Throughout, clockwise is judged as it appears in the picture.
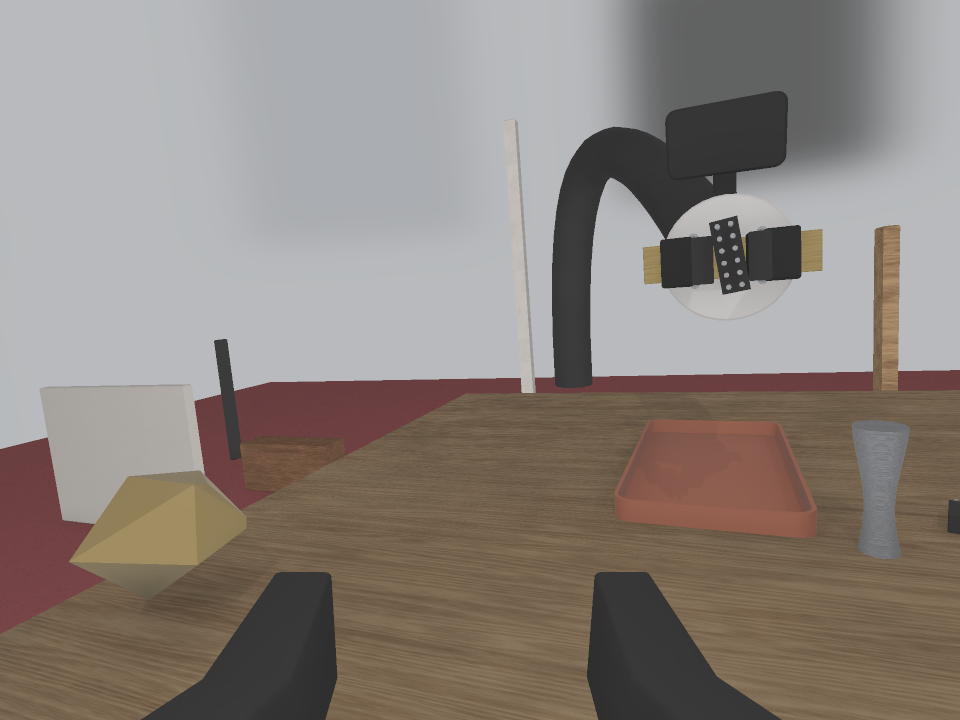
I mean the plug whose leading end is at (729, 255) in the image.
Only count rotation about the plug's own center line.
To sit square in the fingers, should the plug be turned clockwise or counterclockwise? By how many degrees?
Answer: clockwise, 9°
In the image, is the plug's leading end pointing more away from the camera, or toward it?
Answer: toward
